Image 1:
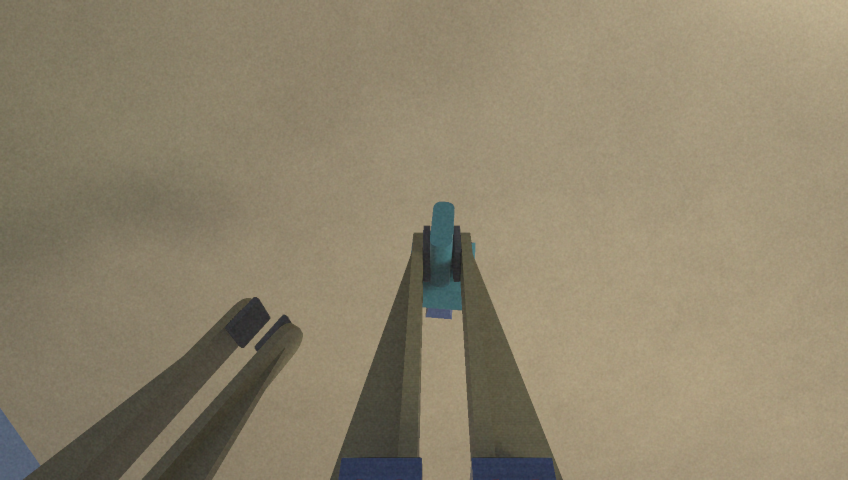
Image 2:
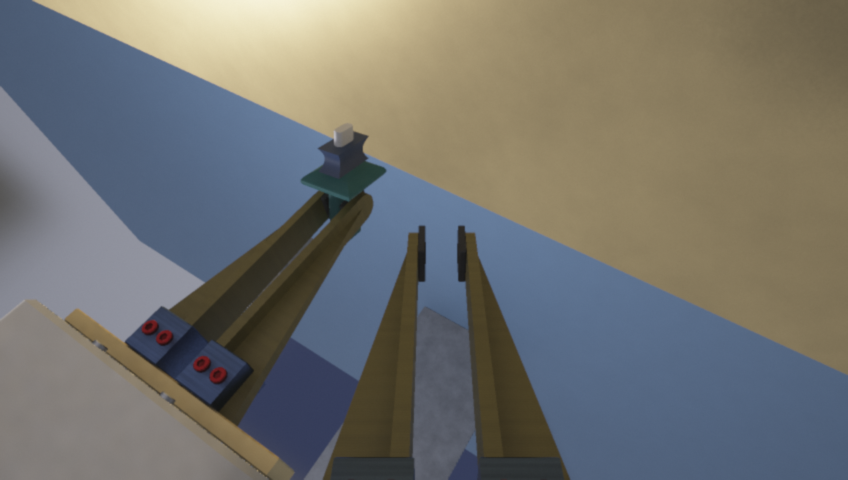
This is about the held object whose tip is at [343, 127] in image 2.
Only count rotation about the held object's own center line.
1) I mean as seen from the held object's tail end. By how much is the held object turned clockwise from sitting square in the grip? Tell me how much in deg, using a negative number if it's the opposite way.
+5

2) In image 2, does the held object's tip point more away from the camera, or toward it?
toward

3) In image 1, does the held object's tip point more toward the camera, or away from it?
away
